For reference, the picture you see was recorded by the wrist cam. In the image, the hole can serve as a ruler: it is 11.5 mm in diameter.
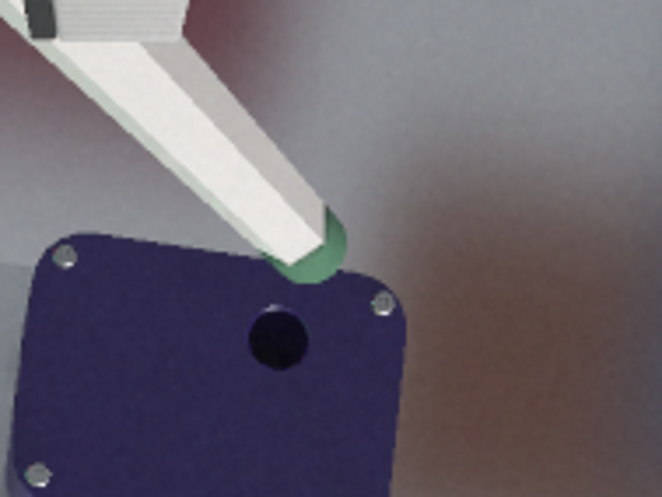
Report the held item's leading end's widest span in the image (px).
63 px
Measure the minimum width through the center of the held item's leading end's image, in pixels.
58 px
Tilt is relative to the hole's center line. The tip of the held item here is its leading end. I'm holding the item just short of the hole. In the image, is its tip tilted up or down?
Up
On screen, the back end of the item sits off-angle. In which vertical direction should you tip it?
Up
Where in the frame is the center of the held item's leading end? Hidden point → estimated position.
(311, 247)
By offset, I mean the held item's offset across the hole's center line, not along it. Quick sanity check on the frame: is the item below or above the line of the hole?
Below
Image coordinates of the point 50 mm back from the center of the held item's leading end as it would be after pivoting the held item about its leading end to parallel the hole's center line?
(408, 118)
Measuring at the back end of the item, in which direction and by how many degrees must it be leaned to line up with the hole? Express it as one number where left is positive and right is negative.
-25°
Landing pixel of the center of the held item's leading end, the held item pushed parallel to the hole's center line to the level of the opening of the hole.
(215, 375)
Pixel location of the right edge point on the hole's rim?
(308, 339)
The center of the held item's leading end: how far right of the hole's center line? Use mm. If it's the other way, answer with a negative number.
-12
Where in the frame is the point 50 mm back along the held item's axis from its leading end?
(211, 144)
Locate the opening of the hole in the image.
(278, 338)
